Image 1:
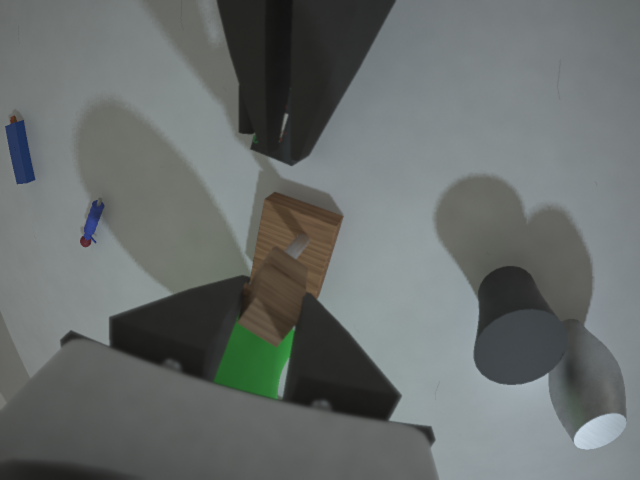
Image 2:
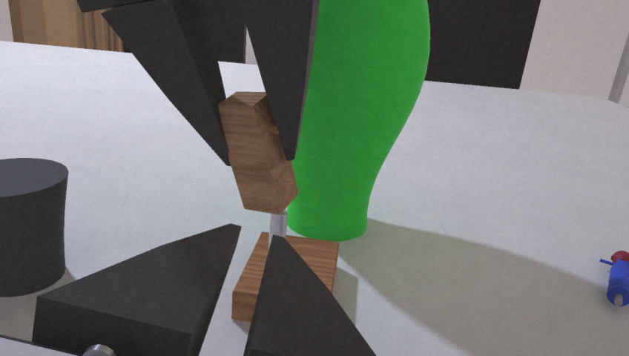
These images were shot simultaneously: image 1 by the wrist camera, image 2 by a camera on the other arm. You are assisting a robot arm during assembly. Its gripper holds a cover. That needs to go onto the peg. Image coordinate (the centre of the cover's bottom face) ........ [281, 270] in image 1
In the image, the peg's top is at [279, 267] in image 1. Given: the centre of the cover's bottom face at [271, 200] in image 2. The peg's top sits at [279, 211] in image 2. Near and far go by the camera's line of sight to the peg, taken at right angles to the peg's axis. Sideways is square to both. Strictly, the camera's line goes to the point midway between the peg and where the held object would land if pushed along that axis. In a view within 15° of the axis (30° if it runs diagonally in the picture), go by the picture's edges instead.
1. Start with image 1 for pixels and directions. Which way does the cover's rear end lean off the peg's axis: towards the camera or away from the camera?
towards

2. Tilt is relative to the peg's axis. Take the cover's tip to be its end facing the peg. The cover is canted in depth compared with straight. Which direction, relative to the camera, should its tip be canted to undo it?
Toward the camera

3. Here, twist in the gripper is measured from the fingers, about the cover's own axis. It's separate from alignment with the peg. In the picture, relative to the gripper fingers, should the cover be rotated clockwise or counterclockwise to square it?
It should be rotated counterclockwise.

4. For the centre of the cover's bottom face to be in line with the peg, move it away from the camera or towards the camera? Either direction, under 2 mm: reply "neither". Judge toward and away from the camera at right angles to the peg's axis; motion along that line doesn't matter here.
away

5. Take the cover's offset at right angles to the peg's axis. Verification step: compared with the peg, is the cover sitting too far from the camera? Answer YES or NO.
NO

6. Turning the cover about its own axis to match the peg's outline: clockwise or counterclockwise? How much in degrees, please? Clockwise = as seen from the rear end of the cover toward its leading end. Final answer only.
21° counterclockwise

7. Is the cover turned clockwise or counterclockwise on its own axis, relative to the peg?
clockwise

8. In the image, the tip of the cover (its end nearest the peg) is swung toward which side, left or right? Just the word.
left

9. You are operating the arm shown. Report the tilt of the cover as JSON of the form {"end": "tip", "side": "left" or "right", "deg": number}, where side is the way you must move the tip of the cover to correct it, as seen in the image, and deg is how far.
{"end": "tip", "side": "right", "deg": 9}
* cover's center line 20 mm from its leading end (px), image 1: [276, 289]
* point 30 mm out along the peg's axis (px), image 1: [251, 301]
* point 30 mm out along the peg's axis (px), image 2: [283, 146]
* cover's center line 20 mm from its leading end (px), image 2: [260, 160]
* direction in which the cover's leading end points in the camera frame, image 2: [0.18, 0.85, 0.50]
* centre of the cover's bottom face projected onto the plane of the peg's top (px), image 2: [270, 214]
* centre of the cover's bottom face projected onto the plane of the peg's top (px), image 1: [286, 263]
